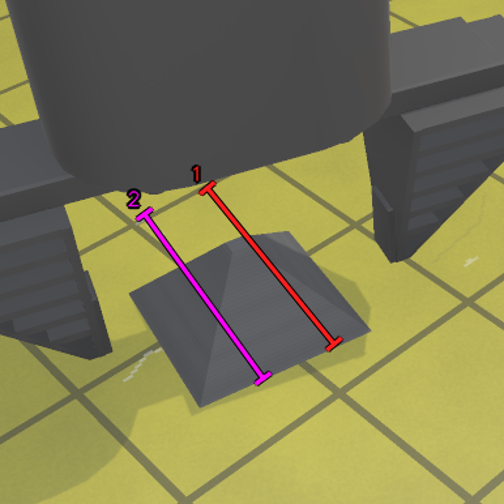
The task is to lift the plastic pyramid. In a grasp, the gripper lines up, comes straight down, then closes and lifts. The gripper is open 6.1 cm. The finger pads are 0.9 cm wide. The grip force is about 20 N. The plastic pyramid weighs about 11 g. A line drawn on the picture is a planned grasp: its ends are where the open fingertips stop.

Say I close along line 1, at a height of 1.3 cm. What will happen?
It slips out of the fingers as they lift.
